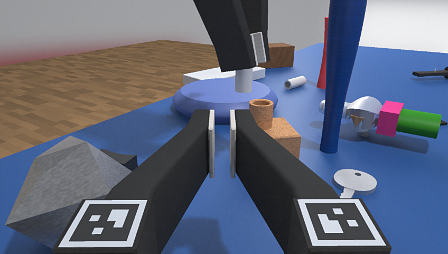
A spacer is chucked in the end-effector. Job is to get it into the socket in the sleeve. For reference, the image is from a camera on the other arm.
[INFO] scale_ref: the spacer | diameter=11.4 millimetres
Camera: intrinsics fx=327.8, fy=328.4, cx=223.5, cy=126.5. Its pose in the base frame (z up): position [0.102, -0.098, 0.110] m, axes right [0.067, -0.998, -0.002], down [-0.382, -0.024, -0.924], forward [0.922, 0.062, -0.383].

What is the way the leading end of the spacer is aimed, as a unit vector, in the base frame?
[0.00, 0.02, -1.00]

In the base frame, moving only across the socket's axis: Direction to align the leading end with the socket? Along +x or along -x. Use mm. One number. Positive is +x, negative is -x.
1

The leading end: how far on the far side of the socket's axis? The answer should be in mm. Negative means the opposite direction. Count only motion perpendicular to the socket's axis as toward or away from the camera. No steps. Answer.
-1

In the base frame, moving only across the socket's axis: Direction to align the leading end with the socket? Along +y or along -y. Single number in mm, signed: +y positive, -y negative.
-13

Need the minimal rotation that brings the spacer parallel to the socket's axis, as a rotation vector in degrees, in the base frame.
[-1, 0, 0]

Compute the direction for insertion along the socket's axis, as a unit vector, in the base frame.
[0.00, 0.00, -1.00]

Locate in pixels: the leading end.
[243, 90]

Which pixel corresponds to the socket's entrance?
[261, 102]

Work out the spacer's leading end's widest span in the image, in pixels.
17

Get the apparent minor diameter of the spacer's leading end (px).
5

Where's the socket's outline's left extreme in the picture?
[252, 102]

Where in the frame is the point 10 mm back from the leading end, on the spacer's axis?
[243, 76]

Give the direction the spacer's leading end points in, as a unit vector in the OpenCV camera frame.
[-0.02, 0.92, 0.39]

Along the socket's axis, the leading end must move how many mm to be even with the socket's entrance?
9 mm

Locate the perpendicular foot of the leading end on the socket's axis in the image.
[261, 90]

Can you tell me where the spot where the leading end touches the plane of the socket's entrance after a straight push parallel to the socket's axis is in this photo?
[242, 102]
